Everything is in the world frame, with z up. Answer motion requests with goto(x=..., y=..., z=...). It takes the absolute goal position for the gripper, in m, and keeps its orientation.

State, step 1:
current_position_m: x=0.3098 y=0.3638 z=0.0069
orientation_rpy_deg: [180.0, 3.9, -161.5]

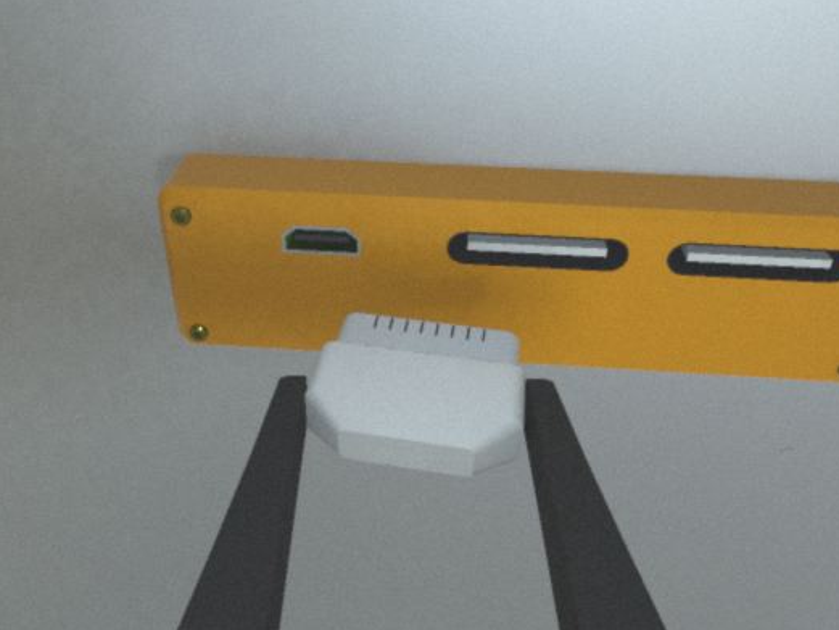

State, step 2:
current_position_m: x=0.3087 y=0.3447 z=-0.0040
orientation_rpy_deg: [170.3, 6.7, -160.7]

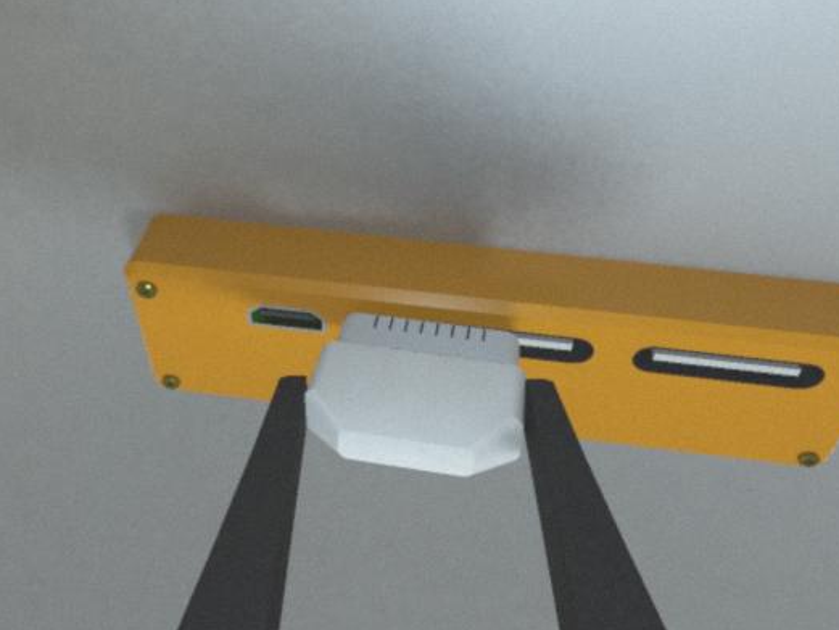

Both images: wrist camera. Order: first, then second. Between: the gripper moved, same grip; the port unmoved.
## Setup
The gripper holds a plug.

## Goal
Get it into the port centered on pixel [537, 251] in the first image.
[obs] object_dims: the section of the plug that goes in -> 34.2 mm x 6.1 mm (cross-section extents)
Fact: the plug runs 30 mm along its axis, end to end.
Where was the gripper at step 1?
x=0.3098 y=0.3638 z=0.0069
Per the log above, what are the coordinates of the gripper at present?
x=0.3087 y=0.3447 z=-0.0040
